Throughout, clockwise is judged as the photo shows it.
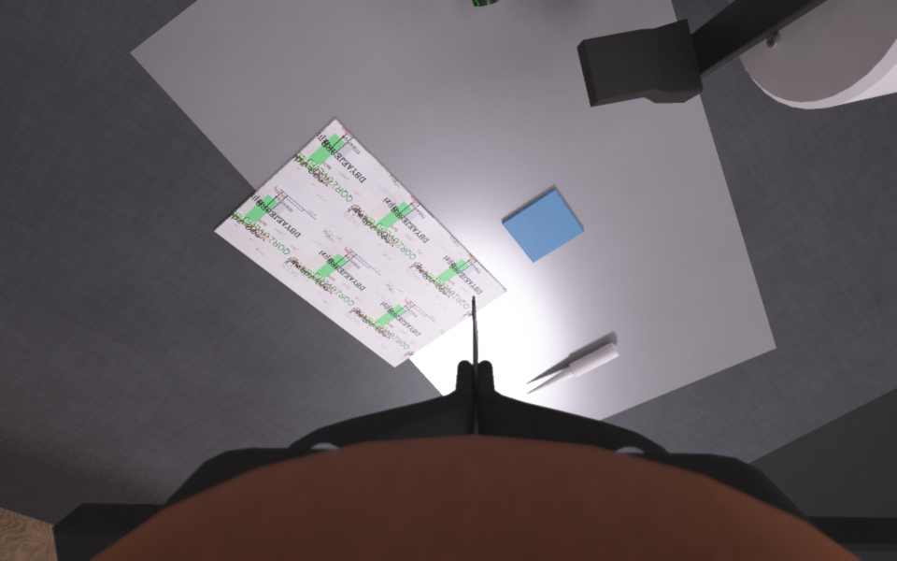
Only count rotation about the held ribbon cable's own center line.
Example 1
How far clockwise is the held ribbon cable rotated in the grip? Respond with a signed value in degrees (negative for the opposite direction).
-4
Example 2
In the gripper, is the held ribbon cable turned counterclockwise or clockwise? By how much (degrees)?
Counterclockwise, 4°
